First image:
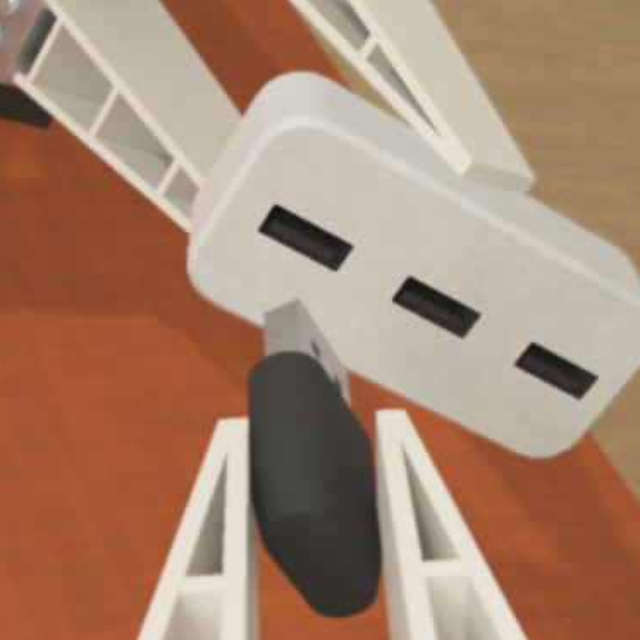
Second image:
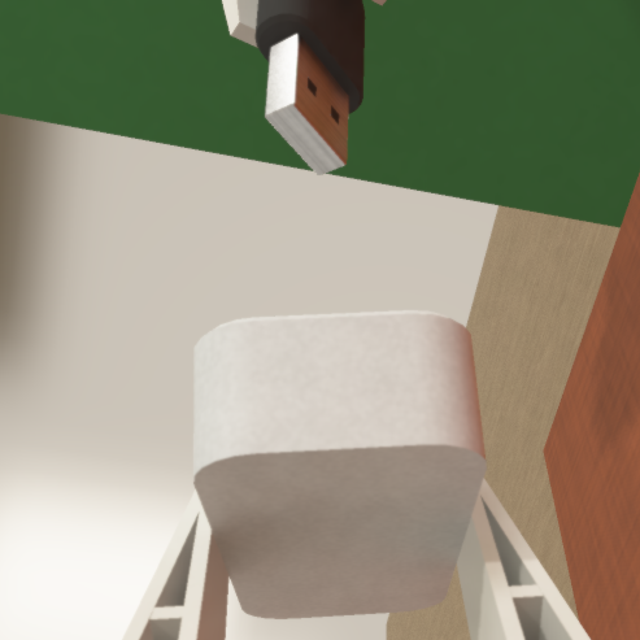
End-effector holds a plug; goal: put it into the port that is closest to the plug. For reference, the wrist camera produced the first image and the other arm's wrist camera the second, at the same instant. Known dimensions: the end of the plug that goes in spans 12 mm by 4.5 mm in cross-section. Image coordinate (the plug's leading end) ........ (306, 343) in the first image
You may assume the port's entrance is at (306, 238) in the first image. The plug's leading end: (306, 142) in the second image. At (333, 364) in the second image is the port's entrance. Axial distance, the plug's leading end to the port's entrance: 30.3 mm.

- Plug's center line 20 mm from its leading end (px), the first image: (314, 464)
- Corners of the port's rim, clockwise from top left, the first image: (274, 202), (355, 245), (336, 273), (256, 231)
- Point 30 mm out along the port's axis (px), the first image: (314, 361)
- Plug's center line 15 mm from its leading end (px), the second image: (311, 55)
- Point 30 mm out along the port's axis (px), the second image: (321, 155)
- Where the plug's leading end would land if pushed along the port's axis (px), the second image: (317, 356)
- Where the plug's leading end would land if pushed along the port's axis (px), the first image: (298, 220)
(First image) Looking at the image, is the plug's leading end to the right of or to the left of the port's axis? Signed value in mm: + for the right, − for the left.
-0.8
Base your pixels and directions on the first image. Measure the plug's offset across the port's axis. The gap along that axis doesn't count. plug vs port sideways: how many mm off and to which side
0.8 mm, left
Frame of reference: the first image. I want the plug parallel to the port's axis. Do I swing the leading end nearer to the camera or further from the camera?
Further
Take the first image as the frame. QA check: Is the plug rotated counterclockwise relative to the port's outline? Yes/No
No
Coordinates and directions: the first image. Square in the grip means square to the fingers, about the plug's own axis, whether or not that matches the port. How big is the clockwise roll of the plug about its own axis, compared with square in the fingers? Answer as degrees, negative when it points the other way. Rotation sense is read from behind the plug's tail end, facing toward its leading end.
-25
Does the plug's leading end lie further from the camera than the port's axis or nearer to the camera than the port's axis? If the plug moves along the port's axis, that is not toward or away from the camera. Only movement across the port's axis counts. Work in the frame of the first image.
Nearer
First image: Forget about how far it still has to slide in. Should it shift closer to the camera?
No
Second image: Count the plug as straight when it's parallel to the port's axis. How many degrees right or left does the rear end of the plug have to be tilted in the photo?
5° left.
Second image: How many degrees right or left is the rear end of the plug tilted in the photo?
5° right.
